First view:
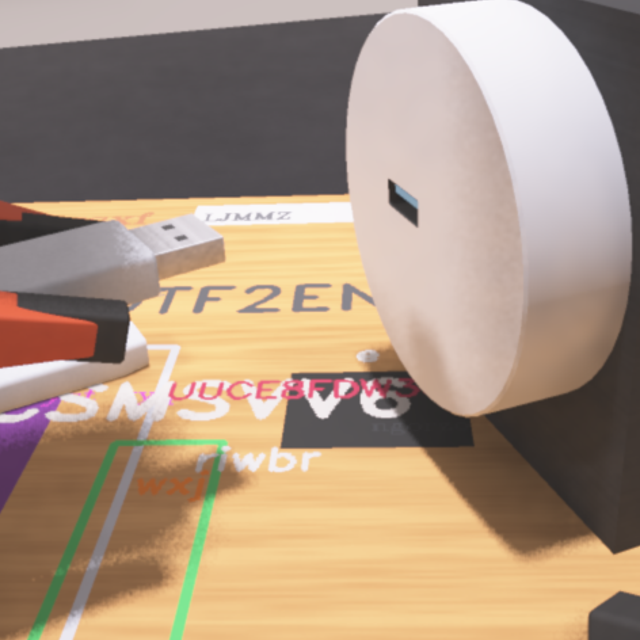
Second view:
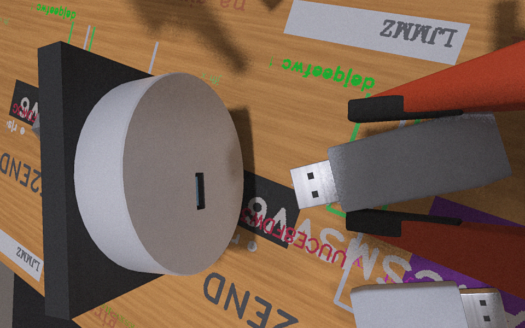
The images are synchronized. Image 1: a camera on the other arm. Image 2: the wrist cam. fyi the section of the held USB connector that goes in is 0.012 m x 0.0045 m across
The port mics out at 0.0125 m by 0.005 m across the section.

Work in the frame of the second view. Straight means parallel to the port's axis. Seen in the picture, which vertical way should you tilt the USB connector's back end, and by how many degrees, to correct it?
Down, 11°

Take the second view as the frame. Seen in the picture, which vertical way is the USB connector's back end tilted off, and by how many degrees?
Up, 11°
